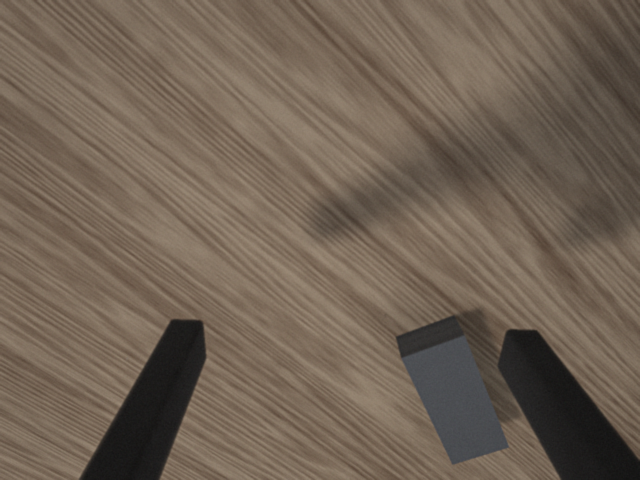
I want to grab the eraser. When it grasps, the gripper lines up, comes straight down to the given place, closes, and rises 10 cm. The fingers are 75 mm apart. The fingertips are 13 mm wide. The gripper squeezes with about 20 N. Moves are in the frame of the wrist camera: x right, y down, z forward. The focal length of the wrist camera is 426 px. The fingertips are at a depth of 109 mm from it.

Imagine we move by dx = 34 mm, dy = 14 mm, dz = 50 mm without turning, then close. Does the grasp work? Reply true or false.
true
